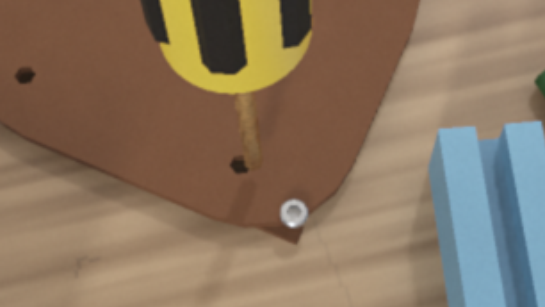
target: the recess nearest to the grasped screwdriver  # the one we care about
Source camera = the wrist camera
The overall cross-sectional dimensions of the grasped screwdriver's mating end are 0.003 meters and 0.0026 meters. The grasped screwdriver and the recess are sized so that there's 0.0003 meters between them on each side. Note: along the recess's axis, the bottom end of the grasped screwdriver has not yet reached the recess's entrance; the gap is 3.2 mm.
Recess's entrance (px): (240, 164)
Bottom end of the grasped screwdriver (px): (254, 163)
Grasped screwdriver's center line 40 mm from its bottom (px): (237, 40)
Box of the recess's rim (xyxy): [230, 155, 251, 173]
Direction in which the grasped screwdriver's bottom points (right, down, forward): [0.05, 0.52, 0.85]
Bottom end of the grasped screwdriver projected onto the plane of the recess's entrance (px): (254, 170)
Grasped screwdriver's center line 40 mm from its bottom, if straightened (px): (247, 53)
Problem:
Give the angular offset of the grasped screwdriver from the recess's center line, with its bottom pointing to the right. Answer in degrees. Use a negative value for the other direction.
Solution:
2
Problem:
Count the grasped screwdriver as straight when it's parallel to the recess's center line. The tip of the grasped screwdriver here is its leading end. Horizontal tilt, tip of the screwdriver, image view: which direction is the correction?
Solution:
Left
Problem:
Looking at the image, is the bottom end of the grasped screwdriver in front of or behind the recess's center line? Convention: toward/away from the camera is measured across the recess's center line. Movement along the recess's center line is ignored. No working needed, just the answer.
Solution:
In front
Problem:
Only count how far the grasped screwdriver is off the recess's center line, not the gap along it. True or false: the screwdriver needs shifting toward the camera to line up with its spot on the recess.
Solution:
False
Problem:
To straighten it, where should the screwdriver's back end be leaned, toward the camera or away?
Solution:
It should be leaned toward the camera.
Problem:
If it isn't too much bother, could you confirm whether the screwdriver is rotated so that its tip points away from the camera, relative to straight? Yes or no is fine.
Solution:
No
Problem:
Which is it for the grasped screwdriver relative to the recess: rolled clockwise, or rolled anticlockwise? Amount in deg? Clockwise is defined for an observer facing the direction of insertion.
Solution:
Anticlockwise, 13°
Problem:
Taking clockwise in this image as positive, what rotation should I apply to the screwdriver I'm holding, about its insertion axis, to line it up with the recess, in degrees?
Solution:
+13°
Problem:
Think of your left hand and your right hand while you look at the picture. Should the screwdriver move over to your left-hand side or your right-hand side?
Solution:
It should move over to the left-hand side.
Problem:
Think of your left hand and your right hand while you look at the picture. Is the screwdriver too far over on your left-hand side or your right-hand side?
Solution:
It's too far over on the right-hand side.
